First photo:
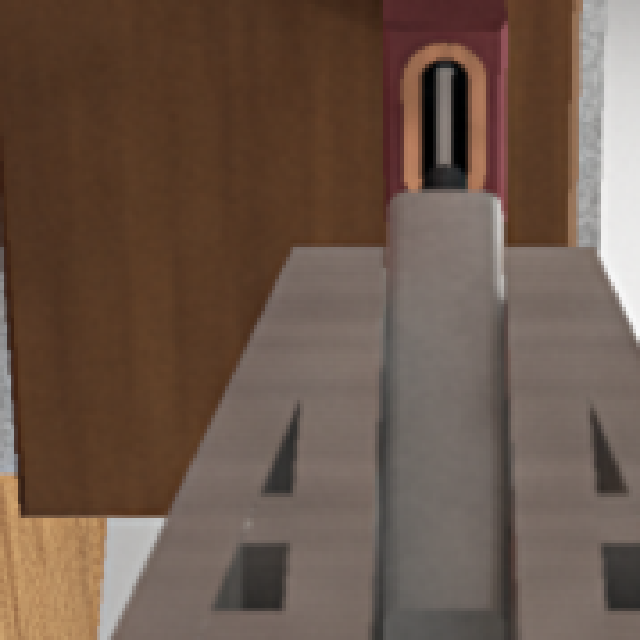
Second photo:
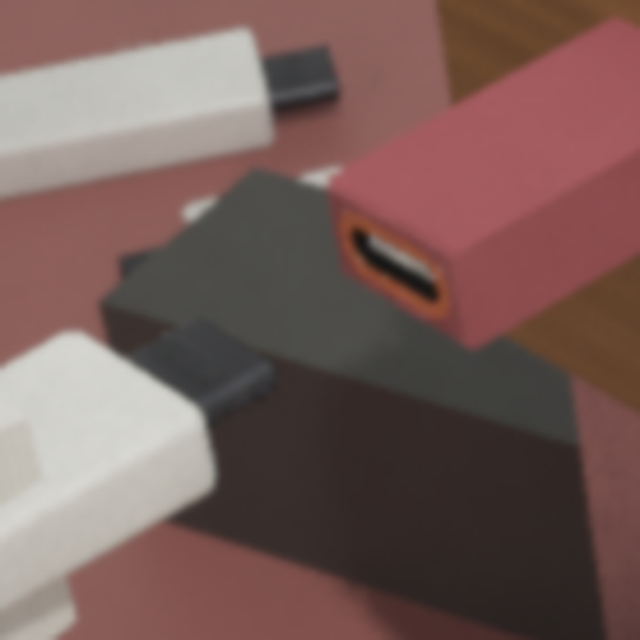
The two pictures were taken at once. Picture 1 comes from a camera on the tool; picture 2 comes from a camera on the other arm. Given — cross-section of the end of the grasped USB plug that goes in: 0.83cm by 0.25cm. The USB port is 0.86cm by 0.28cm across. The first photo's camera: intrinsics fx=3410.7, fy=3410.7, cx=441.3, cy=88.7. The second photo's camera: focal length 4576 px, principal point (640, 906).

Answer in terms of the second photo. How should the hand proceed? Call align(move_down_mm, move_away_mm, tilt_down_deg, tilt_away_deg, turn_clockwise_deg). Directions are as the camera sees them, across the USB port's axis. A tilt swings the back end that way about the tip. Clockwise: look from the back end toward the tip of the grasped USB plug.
align(0.1, -0.1, 0, 0, 0)
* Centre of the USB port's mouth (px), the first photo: (444, 126)
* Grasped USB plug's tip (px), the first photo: (444, 231)
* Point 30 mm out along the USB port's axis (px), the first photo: (445, 423)
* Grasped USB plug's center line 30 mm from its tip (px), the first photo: (444, 568)
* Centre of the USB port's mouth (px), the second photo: (395, 265)
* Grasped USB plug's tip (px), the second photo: (239, 353)
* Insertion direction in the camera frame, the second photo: [0.75, -0.50, 0.44]
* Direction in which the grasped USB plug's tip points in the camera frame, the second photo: [0.75, -0.50, 0.44]
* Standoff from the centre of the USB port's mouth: 11.9 mm
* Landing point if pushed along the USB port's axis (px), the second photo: (394, 264)
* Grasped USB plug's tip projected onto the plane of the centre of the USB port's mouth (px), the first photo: (444, 125)
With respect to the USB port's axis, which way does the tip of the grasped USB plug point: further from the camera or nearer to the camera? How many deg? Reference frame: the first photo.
0 deg
